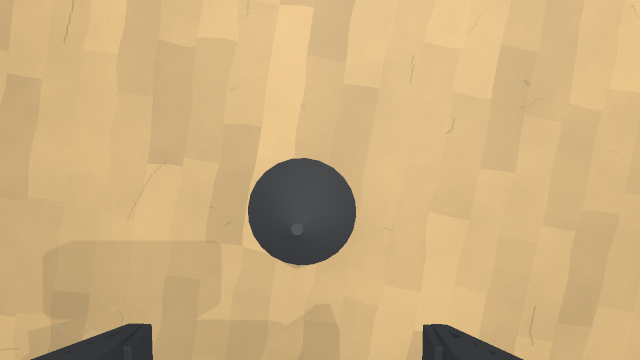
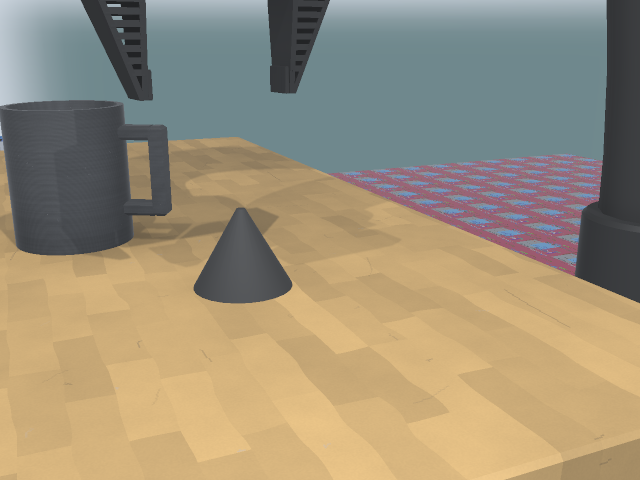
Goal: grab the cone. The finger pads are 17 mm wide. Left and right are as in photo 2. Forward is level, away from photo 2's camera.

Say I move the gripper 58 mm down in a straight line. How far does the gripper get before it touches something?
All the way
